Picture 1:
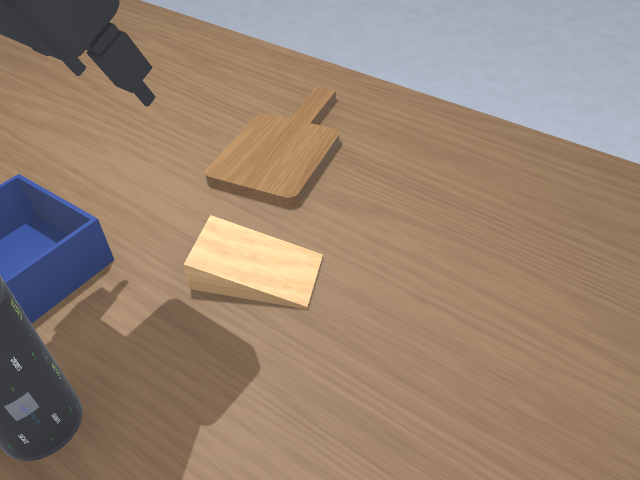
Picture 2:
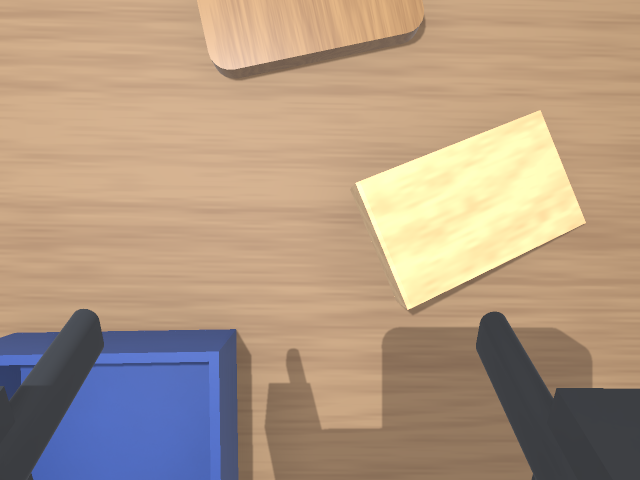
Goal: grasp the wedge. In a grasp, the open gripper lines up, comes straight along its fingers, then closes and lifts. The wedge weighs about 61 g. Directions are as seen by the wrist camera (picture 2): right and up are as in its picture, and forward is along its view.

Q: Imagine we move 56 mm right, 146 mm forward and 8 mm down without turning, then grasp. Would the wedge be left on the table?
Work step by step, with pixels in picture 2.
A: Open fingertips: (359, 291) and (502, 292)
Their height above the table: 20 mm
Way in: clear.
The fingers overlap it by 13 mm from their tips.
They meet a corner or a slope.
That's too steep for friction to hold.
Answer: Yes

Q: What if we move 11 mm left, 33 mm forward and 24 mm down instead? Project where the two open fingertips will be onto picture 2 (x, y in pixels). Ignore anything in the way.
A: (115, 406) and (390, 407)

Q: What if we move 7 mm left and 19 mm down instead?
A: (65, 434) and (437, 435)
